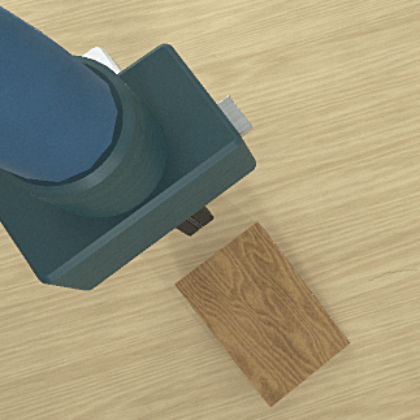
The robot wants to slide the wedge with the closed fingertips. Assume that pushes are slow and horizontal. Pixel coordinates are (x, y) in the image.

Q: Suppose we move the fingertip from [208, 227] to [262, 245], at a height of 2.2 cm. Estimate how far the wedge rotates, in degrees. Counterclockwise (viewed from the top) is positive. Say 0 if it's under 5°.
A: -18
